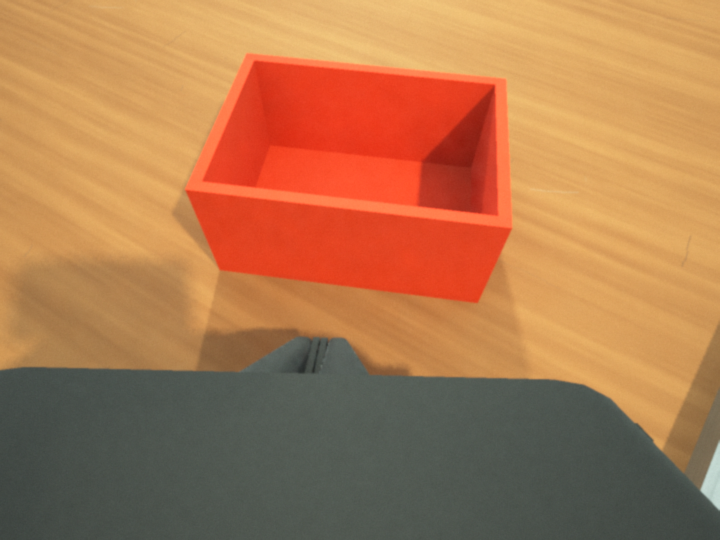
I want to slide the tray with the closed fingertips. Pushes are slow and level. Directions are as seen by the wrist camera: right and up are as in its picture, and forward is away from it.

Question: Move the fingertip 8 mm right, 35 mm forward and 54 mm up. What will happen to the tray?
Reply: It slides along with almost no turn.
